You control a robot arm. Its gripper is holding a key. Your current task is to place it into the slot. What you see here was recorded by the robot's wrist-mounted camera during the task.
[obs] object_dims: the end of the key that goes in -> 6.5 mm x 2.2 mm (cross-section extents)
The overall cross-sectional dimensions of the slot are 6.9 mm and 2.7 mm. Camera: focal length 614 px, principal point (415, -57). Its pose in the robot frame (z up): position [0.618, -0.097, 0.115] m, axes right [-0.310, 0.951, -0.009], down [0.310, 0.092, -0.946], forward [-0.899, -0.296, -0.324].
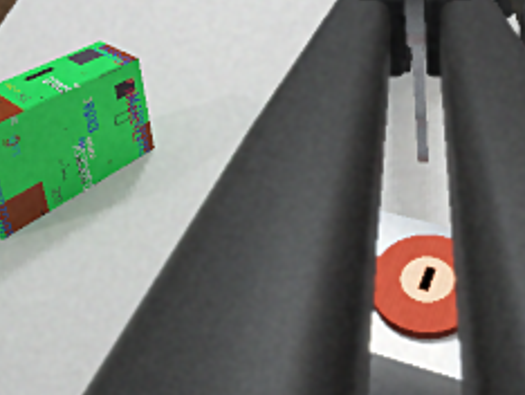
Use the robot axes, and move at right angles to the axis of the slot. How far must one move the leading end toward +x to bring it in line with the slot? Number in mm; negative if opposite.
-2.9
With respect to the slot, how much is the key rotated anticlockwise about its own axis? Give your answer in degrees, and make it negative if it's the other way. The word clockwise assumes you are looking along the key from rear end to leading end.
18
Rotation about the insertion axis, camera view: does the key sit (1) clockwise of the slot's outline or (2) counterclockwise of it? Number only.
2
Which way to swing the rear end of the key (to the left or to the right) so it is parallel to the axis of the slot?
right
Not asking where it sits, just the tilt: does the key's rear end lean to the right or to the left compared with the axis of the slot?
left
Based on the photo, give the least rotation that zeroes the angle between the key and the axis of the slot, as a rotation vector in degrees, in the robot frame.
[-2, 0, 0]
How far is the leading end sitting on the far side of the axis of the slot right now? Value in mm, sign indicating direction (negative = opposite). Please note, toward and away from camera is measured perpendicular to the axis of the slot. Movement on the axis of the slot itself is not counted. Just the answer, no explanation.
-2.8
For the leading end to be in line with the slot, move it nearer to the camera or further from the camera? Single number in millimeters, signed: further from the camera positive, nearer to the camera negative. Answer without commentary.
2.8
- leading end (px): (423, 159)
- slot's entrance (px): (427, 278)
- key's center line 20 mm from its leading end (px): (419, 76)
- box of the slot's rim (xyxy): [417, 265, 436, 292]
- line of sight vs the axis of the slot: 42°
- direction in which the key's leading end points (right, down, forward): [0.04, 0.95, 0.31]
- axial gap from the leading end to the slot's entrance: 35.7 mm
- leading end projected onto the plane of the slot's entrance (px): (424, 288)
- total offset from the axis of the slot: 2.9 mm
